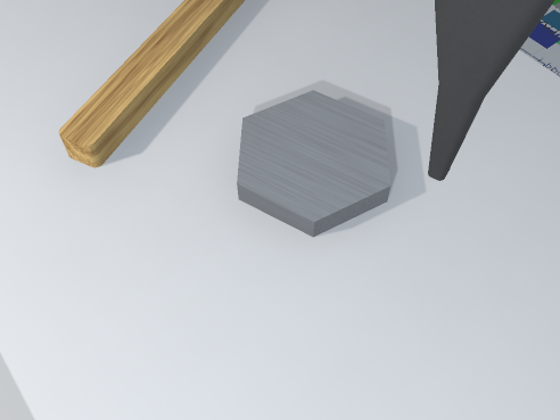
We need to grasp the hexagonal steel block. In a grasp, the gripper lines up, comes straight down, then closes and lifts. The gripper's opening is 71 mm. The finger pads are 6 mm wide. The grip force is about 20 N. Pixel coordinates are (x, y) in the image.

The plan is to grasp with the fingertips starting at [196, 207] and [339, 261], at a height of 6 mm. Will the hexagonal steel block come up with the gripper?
No.
